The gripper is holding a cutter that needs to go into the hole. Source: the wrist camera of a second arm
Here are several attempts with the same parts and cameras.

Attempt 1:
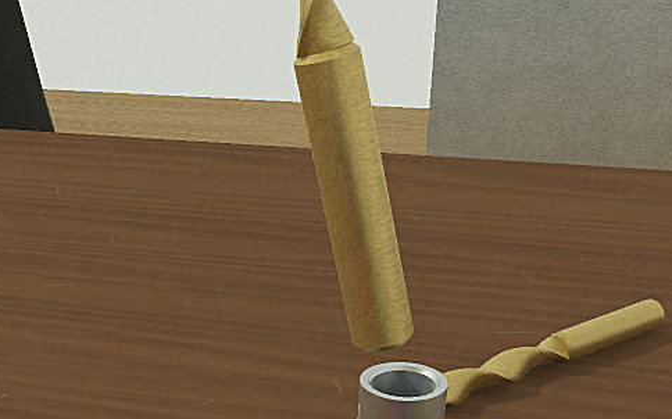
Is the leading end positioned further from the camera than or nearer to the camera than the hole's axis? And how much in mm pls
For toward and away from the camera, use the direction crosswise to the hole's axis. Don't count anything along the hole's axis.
Nearer, 1 mm

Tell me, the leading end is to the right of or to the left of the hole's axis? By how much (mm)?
Left, 4 mm
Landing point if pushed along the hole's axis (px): [381, 382]

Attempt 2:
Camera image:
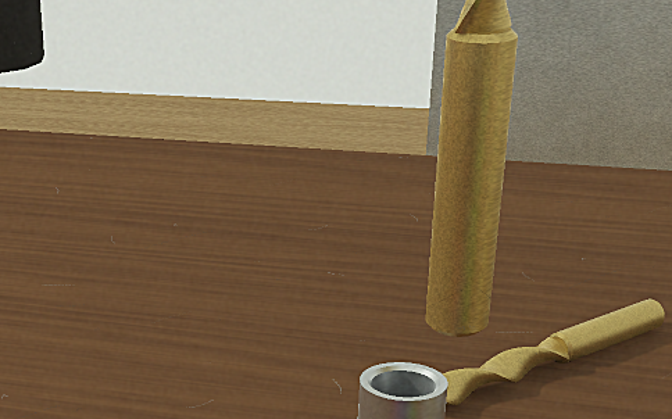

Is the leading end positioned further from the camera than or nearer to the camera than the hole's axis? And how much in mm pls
Further, 4 mm

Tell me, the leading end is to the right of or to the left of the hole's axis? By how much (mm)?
Right, 9 mm
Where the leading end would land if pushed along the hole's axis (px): [451, 374]

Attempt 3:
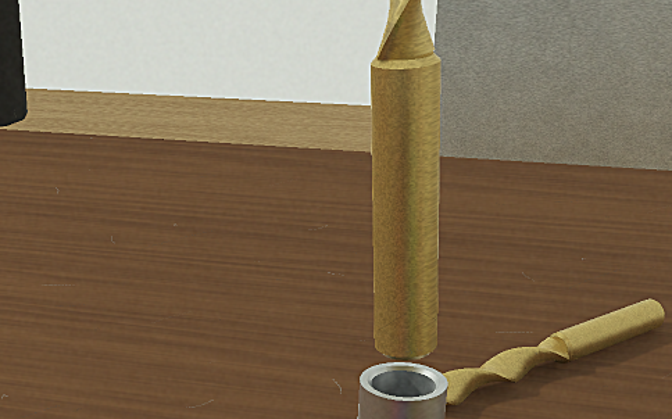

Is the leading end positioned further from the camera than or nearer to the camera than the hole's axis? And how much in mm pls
0 mm

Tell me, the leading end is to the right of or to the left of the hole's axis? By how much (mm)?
0 mm
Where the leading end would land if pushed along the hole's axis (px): [403, 380]

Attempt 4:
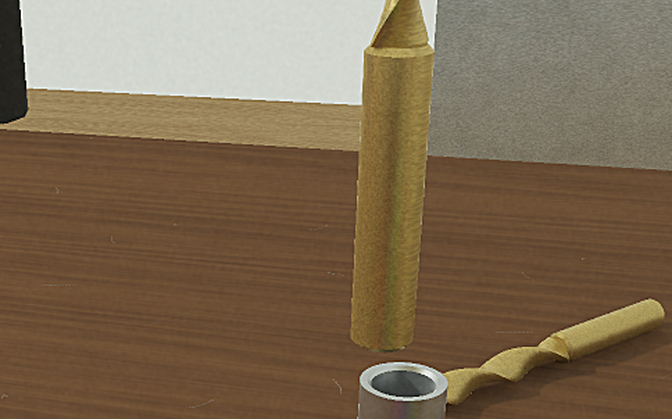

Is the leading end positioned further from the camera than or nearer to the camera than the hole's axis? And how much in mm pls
Nearer, 1 mm

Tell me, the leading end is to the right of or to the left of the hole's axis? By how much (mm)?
Left, 5 mm
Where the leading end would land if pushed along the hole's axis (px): [379, 381]
